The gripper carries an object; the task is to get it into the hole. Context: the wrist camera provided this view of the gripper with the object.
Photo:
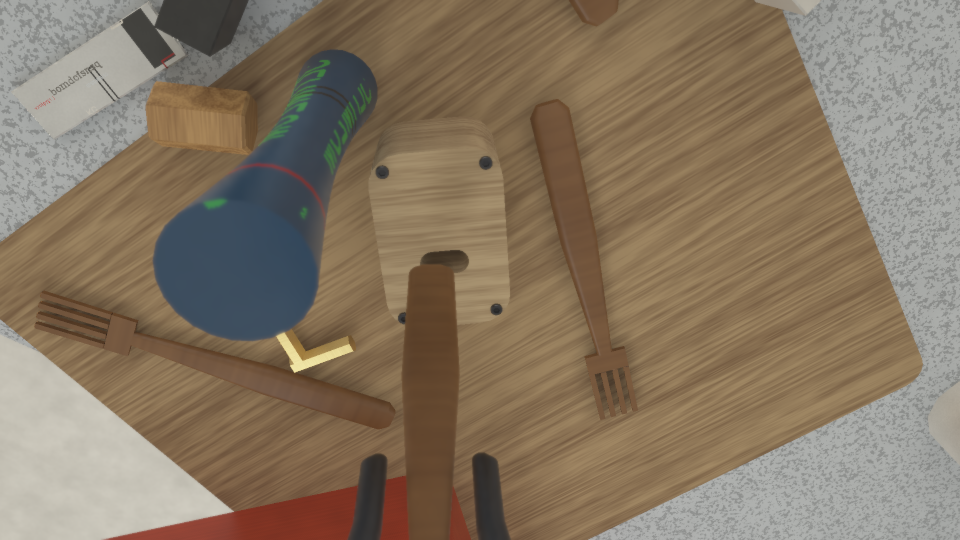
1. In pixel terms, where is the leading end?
(431, 269)

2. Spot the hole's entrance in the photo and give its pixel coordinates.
(444, 262)

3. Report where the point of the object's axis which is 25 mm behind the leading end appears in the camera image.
(431, 308)

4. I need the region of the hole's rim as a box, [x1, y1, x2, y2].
[420, 249, 468, 274]

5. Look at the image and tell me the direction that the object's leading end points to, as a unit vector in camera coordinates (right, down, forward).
[-0.06, -0.47, 0.88]

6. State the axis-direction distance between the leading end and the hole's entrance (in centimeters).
1.1

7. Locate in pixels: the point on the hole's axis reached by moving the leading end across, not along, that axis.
(445, 277)

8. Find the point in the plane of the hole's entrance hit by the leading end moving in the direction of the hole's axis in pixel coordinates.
(431, 254)

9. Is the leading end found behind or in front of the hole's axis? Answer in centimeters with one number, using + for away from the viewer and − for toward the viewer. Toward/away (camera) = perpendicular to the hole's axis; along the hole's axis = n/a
-0.3

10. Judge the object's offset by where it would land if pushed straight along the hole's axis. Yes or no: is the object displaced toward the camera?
Yes

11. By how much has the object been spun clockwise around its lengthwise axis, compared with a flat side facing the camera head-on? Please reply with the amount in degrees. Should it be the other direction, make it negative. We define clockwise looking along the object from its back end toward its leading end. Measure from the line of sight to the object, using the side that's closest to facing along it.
-0.4

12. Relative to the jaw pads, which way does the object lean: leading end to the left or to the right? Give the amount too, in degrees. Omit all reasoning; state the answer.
0.0°

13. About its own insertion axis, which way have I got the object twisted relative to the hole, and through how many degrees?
Clockwise, through 6.2 degrees.

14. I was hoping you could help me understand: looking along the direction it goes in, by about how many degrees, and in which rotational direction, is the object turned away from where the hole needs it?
6.2° clockwise
